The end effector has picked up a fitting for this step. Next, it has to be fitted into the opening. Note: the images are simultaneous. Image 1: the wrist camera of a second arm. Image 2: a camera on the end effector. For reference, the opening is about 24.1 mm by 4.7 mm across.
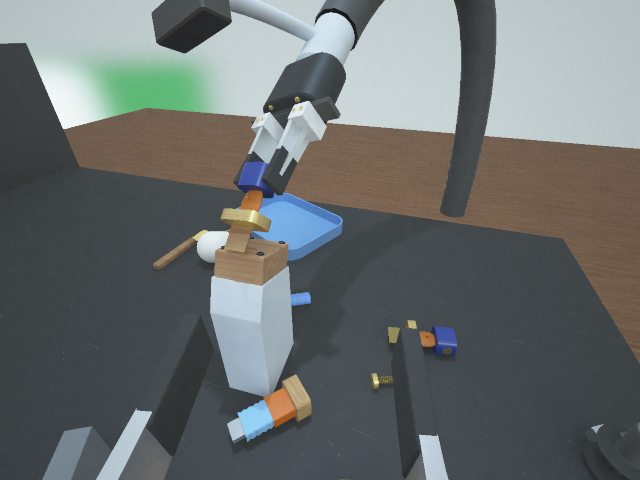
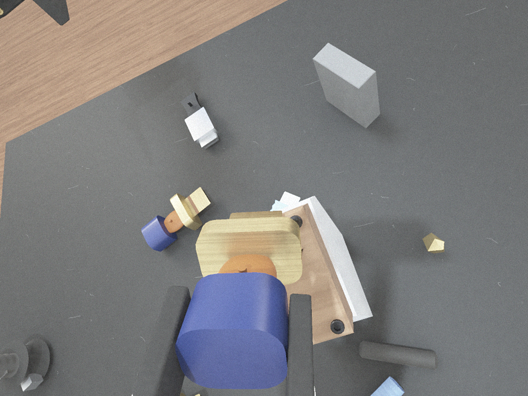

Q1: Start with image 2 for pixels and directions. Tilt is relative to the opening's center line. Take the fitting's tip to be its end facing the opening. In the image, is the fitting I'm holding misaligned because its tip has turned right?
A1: No
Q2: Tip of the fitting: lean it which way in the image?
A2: Right
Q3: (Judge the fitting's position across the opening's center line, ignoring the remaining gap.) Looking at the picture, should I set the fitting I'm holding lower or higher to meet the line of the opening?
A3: lower
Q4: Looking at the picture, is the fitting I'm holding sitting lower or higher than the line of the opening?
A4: higher
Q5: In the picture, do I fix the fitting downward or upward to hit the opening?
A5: Fix it downward in the picture.
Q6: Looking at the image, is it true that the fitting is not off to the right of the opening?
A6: Yes
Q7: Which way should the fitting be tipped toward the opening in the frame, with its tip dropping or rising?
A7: dropping
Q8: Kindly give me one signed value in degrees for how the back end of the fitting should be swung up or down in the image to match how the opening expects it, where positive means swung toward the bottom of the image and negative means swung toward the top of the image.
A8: -26°
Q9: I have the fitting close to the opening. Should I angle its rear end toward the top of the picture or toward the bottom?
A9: Top
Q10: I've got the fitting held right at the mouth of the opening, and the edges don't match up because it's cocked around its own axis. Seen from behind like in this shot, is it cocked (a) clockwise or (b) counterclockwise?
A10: a
